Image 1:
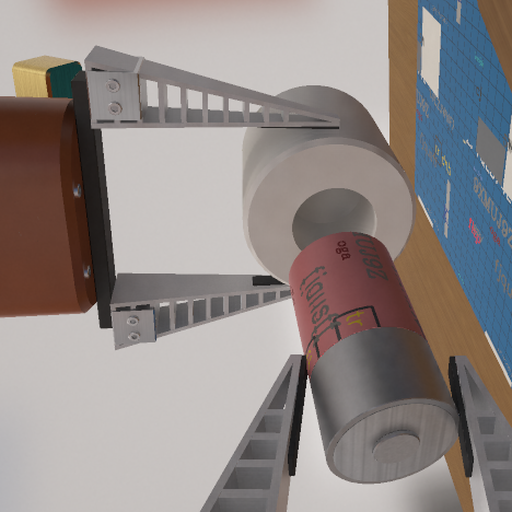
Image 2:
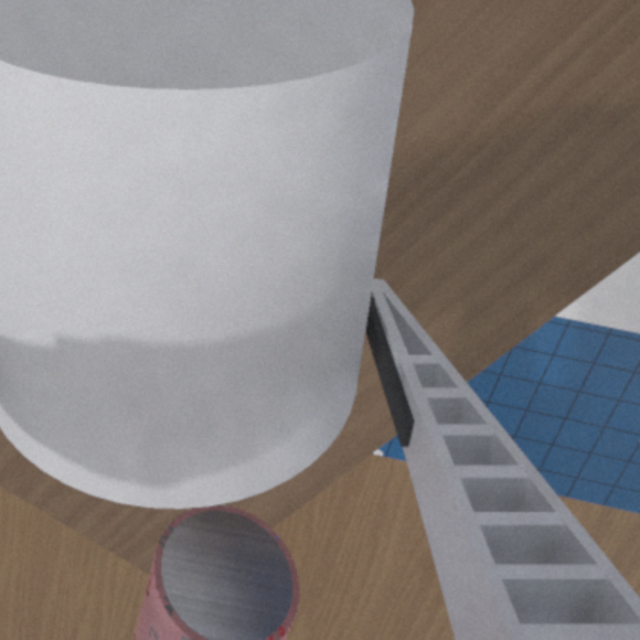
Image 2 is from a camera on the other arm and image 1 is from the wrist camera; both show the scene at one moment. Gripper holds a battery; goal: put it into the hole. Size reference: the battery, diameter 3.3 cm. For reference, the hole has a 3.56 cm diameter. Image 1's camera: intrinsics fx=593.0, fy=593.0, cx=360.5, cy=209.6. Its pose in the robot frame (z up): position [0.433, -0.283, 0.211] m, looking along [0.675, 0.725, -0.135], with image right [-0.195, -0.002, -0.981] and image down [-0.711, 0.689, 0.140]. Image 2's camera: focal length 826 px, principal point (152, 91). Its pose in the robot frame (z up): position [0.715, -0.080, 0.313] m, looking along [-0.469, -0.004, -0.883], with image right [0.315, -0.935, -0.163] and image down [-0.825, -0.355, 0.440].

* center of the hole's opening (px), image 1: (335, 226)
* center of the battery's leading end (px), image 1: (340, 272)
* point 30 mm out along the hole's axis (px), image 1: (346, 265)
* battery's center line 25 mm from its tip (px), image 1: (359, 331)
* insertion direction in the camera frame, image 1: [-0.18, -0.46, 0.87]
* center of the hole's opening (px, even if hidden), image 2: (158, 347)
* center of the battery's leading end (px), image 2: (227, 573)
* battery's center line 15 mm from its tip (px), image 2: (214, 609)
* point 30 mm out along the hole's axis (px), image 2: (157, 453)
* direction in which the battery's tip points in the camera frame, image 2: [0.14, -0.85, -0.50]
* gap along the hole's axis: 58.6 mm
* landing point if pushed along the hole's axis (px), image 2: (240, 376)
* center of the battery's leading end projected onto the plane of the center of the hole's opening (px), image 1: (319, 192)
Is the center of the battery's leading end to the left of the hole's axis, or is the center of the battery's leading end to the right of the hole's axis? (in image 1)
left
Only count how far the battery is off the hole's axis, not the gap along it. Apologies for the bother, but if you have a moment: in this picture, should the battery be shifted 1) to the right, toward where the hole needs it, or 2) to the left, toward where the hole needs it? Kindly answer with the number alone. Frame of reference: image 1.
1
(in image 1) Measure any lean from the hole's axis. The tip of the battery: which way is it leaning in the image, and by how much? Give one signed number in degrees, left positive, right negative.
2°
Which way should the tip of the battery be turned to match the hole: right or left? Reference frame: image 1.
Right
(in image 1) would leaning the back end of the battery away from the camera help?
no
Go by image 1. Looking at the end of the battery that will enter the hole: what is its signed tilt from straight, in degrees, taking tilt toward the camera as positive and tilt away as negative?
9°
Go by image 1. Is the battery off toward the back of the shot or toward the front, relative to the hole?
Toward the front
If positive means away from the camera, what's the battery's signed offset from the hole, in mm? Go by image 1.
-17.4 mm
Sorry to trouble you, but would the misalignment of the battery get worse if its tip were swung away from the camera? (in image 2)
No
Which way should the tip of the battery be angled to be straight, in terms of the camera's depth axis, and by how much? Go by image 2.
Away from the camera, 4°
